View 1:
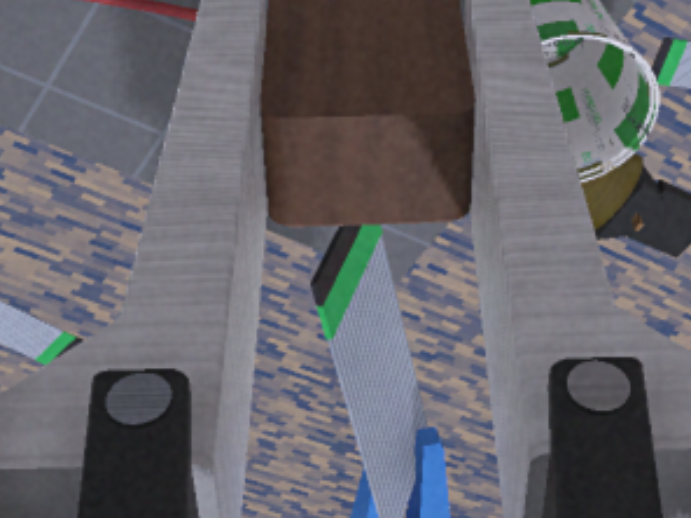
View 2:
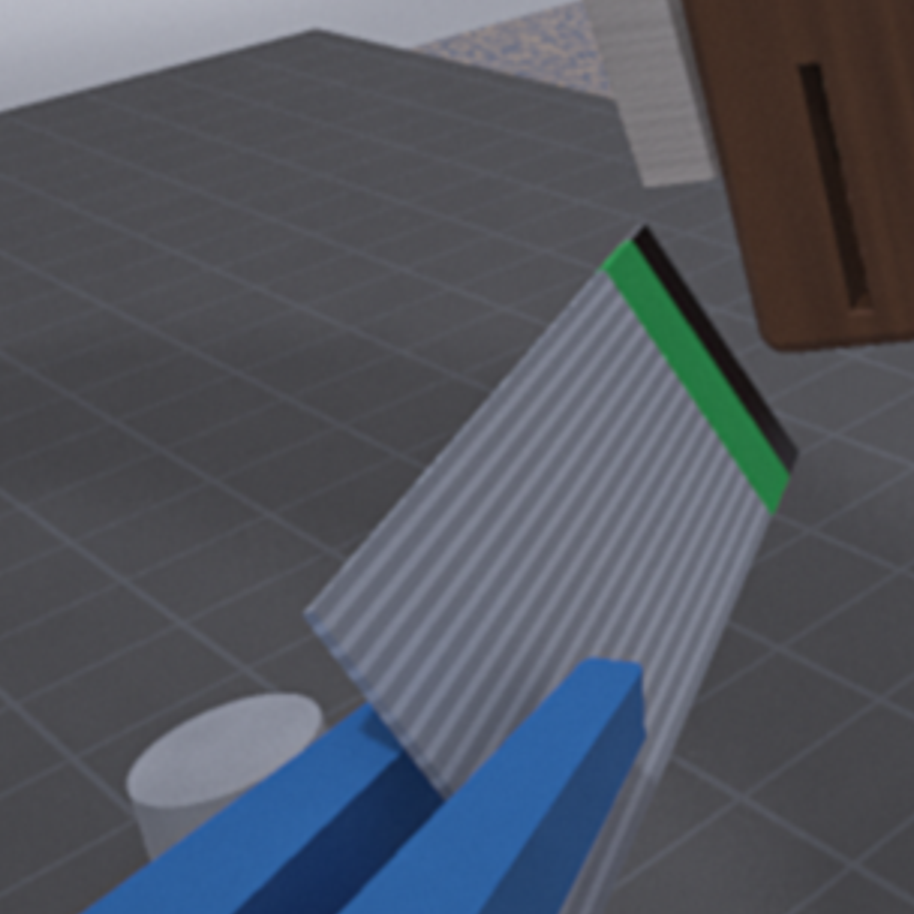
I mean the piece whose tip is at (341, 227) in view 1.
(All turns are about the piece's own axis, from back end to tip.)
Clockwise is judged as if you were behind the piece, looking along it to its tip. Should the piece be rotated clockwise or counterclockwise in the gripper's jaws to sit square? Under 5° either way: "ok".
clockwise
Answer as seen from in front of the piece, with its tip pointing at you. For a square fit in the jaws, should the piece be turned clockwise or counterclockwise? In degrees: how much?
counterclockwise, 32°
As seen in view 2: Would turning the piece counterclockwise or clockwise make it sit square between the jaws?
clockwise
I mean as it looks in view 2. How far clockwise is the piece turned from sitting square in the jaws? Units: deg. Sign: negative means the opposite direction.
-32
